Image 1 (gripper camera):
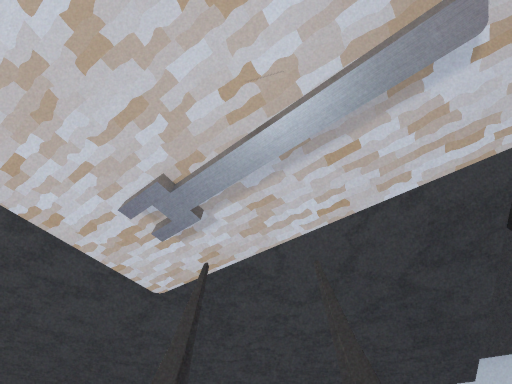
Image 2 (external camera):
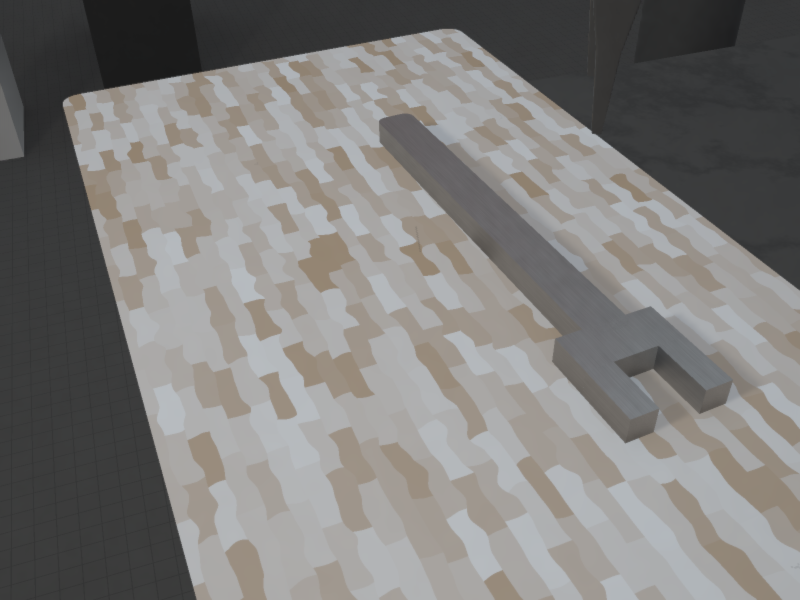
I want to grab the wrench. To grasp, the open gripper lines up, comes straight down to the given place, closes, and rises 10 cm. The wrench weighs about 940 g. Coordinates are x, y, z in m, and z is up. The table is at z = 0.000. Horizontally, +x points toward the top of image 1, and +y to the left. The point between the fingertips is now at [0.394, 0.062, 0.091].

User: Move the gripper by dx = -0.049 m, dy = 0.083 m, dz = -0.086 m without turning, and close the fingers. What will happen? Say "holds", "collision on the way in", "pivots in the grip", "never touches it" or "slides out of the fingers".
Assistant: pivots in the grip

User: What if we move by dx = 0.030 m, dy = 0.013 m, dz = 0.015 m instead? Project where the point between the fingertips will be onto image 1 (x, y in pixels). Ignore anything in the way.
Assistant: [232, 249]

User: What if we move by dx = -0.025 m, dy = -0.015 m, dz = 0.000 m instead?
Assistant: [283, 286]

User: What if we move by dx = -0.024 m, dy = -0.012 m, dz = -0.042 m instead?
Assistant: [273, 236]

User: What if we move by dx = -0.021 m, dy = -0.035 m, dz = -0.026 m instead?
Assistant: [306, 250]
